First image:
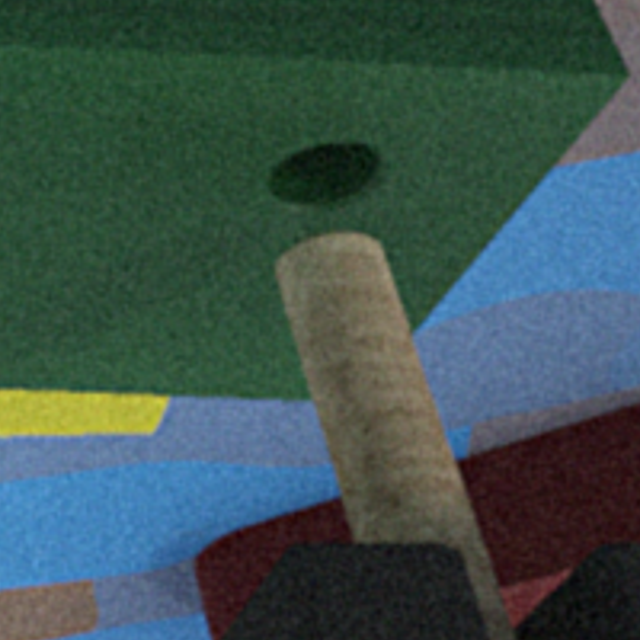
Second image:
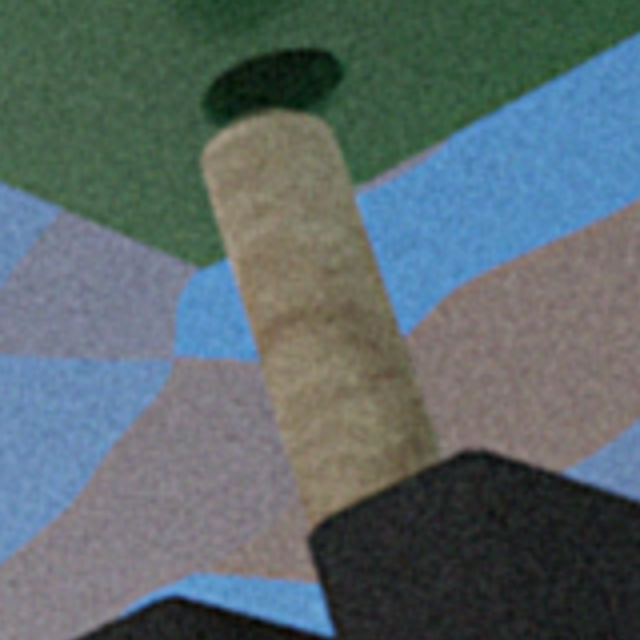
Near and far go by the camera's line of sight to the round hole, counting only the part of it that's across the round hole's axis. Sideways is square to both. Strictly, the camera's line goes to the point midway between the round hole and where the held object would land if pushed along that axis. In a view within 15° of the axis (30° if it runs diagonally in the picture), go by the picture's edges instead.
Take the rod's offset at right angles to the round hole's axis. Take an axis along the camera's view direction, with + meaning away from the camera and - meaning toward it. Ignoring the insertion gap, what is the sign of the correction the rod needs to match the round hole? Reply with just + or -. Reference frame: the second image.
+
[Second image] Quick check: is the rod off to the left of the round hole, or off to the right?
It's off to the left.
